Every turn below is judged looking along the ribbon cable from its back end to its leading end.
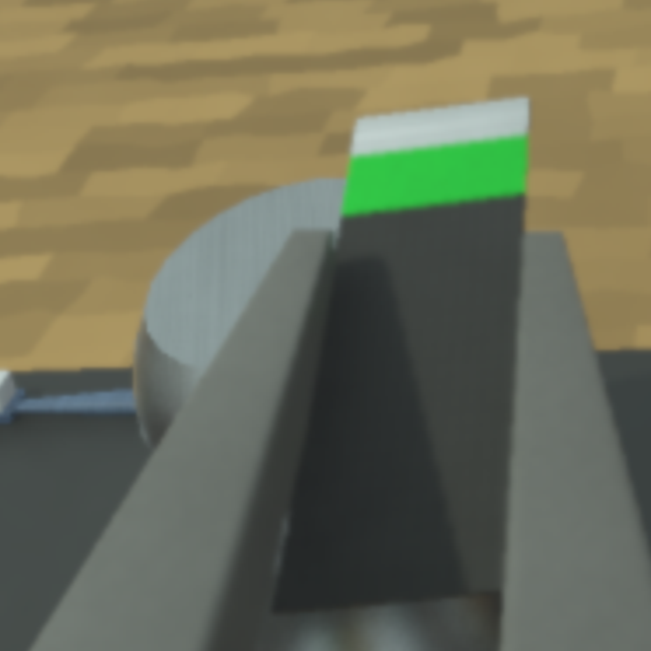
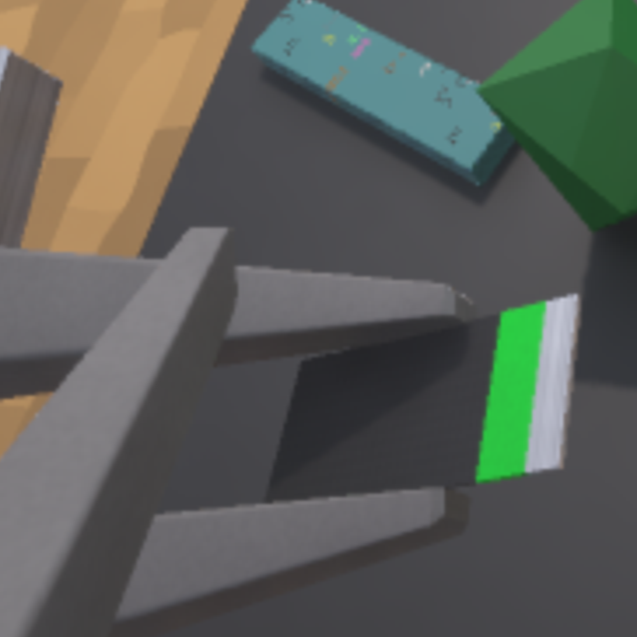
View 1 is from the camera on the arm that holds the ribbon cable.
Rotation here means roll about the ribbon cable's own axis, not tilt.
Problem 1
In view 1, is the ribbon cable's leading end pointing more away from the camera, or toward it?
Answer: away

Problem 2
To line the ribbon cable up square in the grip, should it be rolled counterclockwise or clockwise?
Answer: clockwise
